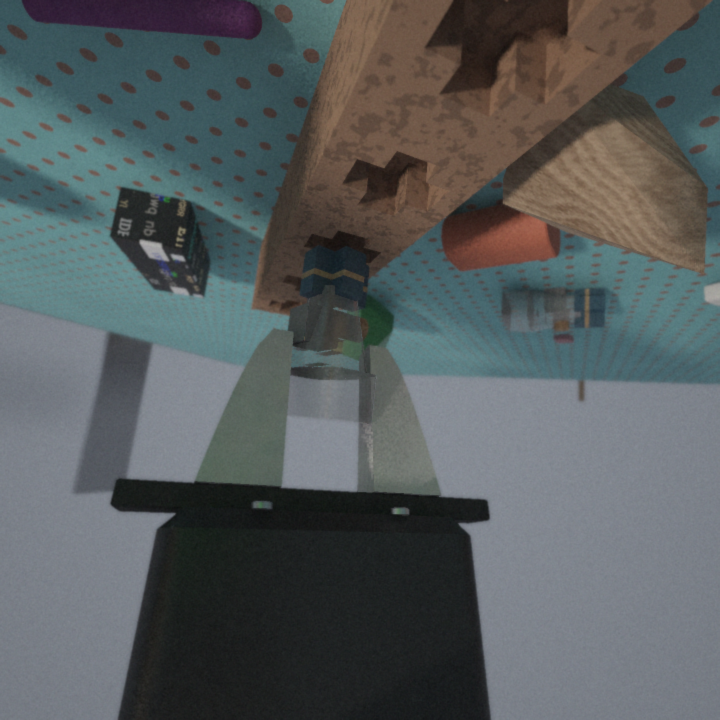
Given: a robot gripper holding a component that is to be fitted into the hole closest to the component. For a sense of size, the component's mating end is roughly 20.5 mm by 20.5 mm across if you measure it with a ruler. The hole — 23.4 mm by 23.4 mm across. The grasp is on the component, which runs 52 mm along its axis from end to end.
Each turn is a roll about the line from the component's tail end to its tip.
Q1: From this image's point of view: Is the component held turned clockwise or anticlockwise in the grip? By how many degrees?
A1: 18 degrees clockwise
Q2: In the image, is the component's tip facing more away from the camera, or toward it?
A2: Away
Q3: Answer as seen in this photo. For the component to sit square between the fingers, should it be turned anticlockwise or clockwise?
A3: Anticlockwise
